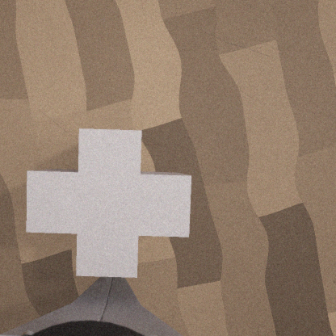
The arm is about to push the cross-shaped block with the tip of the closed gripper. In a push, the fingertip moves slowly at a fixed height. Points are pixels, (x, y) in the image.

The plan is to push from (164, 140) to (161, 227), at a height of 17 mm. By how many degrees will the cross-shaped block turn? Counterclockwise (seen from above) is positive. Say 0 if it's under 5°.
-36
